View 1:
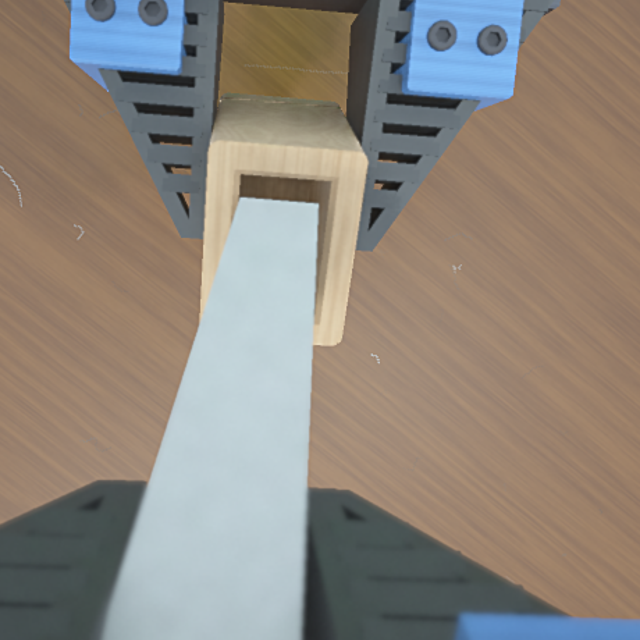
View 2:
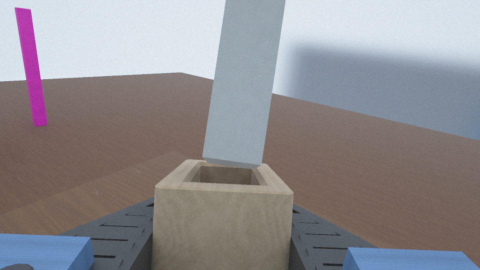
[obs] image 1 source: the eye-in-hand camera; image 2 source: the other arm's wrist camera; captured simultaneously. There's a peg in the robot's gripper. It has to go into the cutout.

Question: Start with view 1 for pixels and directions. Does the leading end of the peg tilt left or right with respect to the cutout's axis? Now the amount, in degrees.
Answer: 5 deg right
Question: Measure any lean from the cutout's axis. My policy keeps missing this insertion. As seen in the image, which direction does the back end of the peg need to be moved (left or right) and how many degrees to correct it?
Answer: Right, 5 degrees
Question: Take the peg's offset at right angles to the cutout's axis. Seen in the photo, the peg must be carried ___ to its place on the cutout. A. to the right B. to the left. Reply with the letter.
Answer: A
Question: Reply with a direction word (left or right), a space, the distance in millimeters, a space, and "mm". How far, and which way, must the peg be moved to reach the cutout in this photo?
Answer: right 0.8 mm
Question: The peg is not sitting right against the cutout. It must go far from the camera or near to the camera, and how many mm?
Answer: Near to the camera, by 0.9 mm.
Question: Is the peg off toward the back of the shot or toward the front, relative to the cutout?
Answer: Toward the back
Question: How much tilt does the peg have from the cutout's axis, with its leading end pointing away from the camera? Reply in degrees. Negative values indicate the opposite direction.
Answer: -1
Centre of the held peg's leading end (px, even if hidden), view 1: (275, 261)
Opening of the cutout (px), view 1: (279, 250)
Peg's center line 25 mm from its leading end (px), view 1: (262, 339)
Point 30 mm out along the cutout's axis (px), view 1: (286, 338)
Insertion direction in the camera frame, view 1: [-0.01, -0.43, 0.90]
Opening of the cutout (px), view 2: (226, 171)
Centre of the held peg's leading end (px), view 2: (229, 161)
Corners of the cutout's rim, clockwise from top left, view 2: (201, 162), (251, 165), (262, 184), (187, 180)
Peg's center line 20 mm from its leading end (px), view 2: (241, 81)
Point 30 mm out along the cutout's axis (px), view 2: (233, 46)
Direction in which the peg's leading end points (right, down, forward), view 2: [-0.15, 0.99, 0.00]
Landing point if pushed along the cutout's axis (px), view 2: (228, 170)
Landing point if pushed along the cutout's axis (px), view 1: (274, 256)
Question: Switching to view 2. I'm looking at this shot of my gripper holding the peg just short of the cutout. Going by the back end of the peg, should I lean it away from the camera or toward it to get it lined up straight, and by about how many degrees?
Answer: Toward the camera, 2°
